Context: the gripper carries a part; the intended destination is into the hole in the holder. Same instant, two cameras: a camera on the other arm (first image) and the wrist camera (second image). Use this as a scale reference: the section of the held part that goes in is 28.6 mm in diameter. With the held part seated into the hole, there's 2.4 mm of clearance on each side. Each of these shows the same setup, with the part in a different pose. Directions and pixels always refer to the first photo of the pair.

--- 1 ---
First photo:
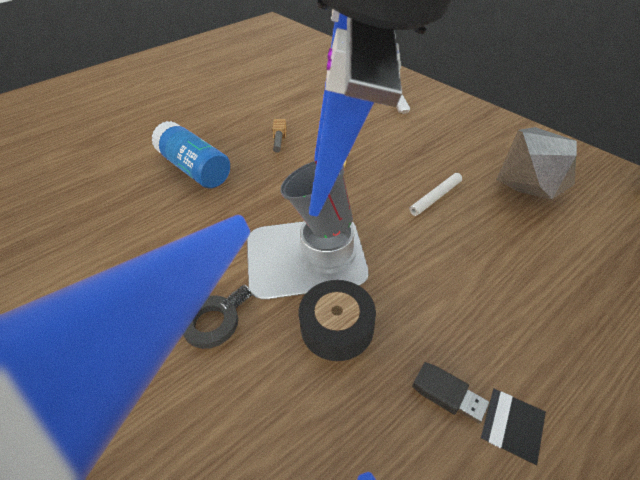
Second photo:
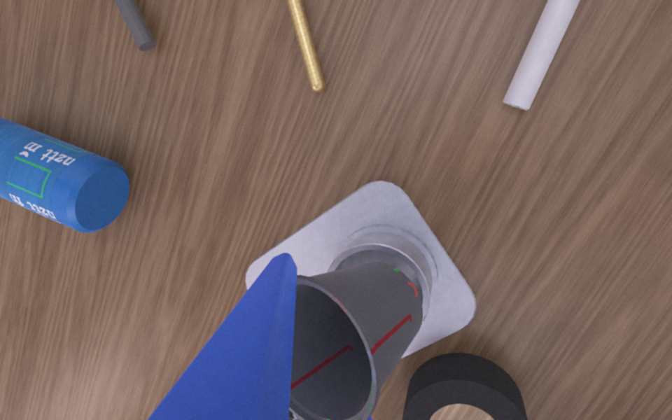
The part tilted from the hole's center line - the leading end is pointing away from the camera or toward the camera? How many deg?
Toward, 10°
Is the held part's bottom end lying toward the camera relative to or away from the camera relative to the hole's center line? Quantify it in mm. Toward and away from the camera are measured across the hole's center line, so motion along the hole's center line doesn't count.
Toward, 1 mm
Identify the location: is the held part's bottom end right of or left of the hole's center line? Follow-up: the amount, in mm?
Right, 4 mm
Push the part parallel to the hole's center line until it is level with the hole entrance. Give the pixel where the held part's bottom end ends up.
(333, 232)
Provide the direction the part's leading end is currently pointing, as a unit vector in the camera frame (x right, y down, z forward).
[0.37, 0.74, 0.56]
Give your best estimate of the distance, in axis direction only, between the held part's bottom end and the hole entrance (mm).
8 mm

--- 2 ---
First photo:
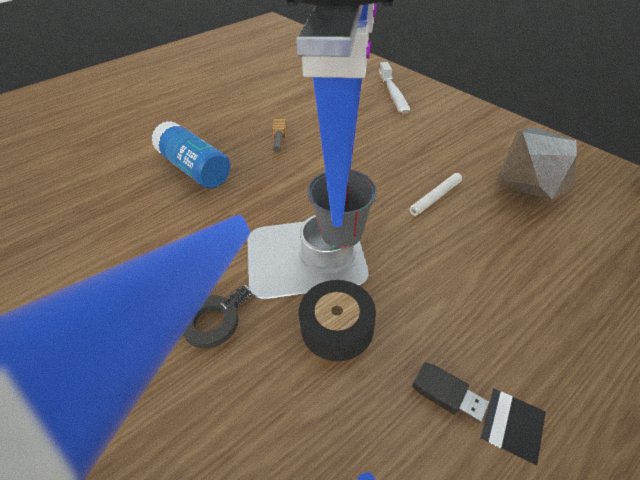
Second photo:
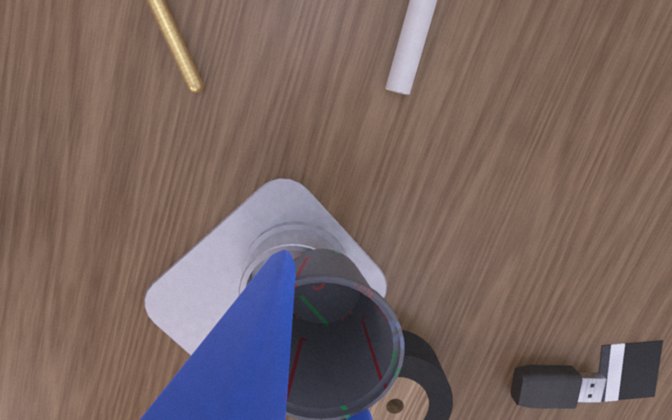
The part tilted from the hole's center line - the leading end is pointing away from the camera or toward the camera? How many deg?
0°
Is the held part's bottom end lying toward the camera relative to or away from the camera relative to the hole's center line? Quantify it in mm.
Toward, 2 mm
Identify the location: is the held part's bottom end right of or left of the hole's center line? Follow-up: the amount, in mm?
Right, 10 mm
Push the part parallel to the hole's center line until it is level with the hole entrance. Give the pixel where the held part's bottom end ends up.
(341, 233)
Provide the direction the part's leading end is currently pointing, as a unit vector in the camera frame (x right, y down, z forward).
[0.04, 0.68, 0.73]
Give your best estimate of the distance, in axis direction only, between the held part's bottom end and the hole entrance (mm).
1 mm

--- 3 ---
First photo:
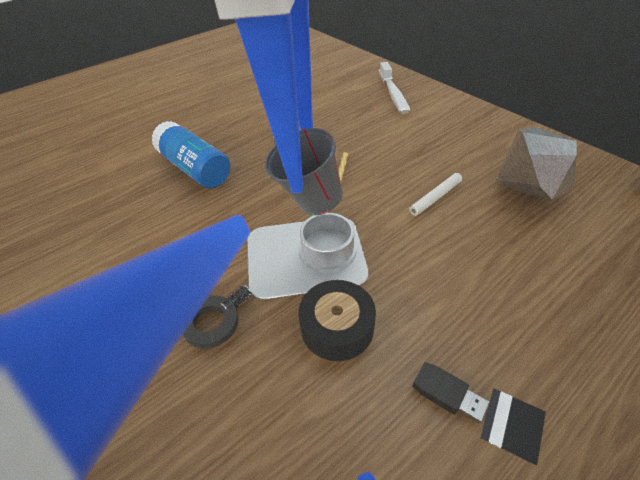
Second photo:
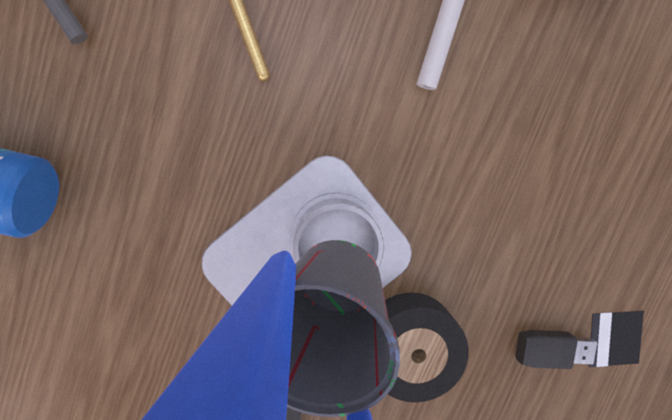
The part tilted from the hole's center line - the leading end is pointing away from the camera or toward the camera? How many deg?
Away, 4°
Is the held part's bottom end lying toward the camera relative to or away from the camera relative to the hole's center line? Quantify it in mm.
0 mm
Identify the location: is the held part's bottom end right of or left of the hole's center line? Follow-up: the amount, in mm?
Left, 3 mm
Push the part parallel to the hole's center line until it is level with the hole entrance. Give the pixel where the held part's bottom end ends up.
(322, 231)
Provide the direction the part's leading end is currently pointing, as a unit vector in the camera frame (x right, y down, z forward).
[0.33, 0.58, 0.74]
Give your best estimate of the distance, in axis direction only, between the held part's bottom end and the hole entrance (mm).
31 mm

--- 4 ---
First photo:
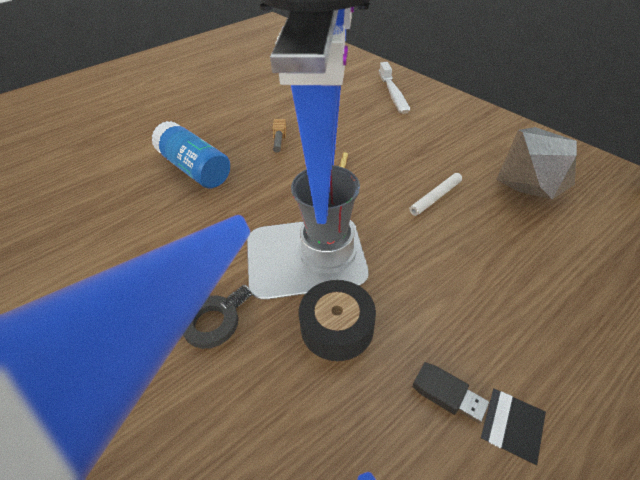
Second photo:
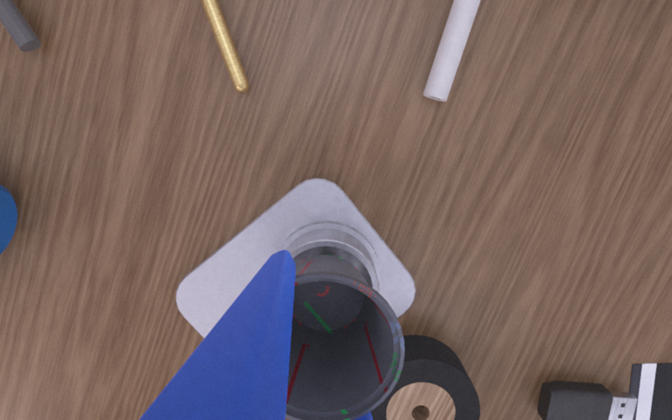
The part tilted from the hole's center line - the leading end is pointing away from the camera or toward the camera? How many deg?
0°
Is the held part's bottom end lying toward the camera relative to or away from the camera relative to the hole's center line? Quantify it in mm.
0 mm
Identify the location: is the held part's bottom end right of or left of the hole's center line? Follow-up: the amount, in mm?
0 mm
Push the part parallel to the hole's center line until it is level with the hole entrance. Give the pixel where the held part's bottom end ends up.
(326, 231)
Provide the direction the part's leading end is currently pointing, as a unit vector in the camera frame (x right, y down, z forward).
[0.04, 0.68, 0.73]
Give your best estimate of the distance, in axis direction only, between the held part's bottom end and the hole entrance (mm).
2 mm

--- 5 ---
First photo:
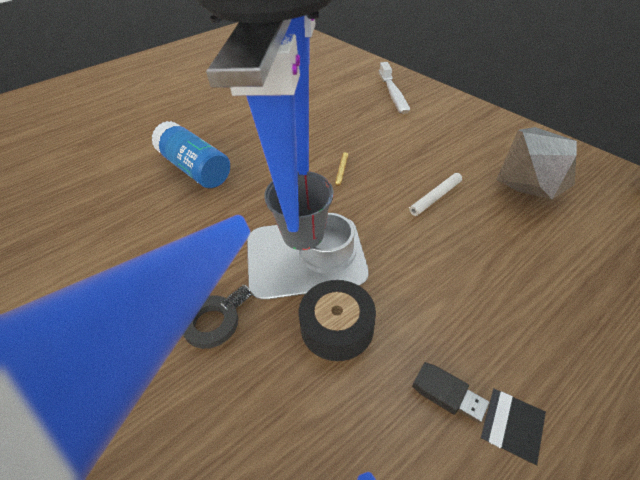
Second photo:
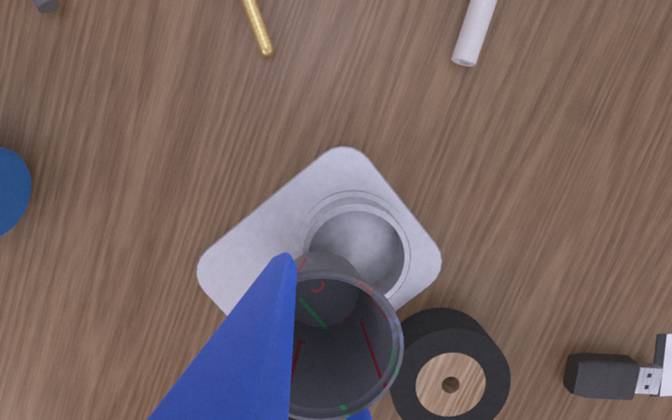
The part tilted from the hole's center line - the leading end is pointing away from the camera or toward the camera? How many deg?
Away, 2°
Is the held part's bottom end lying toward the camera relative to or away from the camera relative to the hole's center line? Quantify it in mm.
Toward, 2 mm
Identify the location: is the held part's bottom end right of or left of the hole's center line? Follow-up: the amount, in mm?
Left, 16 mm
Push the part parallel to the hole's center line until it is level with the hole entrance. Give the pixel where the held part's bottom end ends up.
(303, 234)
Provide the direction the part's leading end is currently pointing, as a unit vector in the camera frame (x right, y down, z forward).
[0.04, 0.66, 0.75]
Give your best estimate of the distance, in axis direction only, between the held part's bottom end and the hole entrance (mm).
1 mm
